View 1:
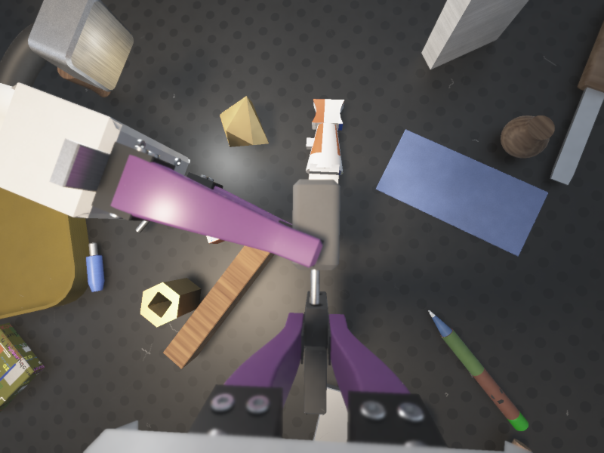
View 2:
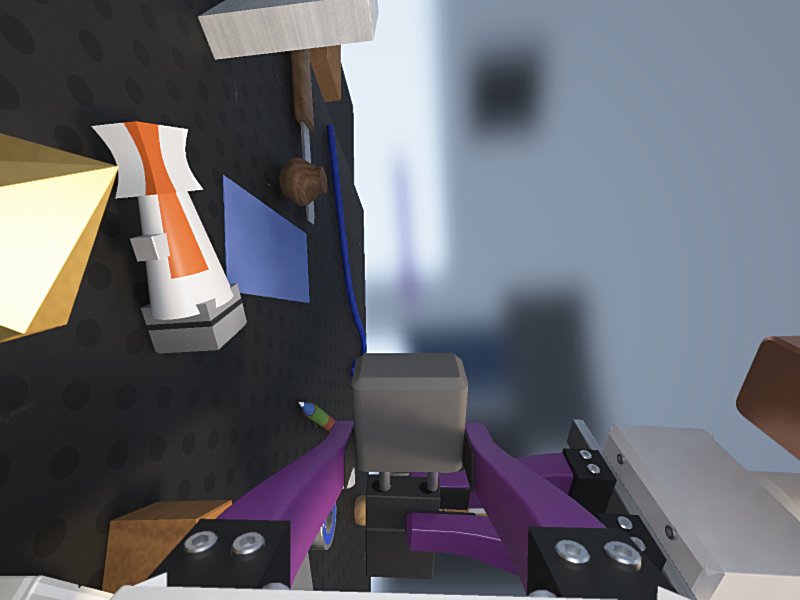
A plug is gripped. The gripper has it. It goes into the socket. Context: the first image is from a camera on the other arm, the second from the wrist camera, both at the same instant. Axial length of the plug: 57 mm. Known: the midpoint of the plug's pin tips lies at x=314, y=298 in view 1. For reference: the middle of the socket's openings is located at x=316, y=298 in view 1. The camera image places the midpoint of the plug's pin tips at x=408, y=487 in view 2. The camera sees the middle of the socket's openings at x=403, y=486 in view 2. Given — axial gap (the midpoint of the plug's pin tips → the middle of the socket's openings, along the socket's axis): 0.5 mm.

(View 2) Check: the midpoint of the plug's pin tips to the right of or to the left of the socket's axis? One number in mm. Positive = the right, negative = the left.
2.2

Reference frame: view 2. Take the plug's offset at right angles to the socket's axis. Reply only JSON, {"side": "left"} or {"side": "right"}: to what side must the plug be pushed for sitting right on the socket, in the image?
{"side": "left"}

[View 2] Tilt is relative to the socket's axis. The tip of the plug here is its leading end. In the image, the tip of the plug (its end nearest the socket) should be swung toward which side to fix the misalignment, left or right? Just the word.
left

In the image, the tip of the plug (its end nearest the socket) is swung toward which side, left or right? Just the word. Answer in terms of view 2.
right

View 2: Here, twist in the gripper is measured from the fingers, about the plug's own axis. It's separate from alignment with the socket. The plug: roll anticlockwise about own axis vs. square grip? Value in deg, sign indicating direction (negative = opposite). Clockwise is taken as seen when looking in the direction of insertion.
1
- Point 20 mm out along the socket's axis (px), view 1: x=317, y=259
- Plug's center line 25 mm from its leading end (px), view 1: x=315, y=249
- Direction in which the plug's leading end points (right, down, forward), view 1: [-0.02, 1.00, 0.00]
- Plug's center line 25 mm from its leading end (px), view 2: x=408, y=438
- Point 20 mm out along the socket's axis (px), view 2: x=404, y=447
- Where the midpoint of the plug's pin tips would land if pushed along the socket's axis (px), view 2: x=408, y=488
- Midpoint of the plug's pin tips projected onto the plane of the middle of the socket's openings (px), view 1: x=314, y=299

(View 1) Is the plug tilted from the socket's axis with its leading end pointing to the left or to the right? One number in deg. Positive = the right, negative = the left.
0
